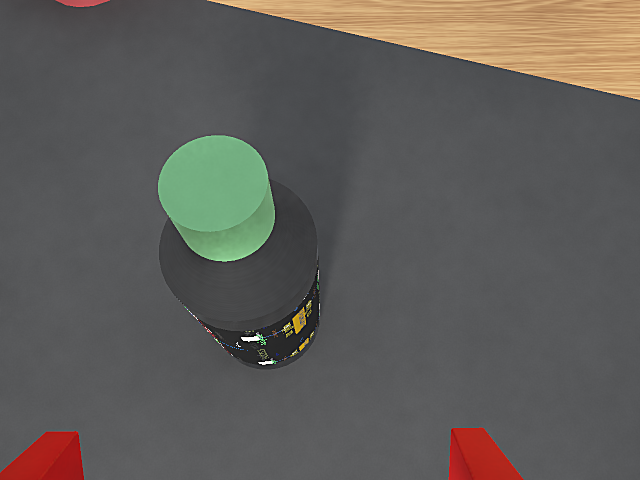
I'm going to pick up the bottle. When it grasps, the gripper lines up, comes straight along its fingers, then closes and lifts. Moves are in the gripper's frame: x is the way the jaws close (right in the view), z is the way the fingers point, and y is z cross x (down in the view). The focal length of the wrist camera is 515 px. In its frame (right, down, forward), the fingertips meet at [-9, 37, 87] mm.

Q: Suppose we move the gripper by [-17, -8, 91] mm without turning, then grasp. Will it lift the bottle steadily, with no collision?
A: Yes
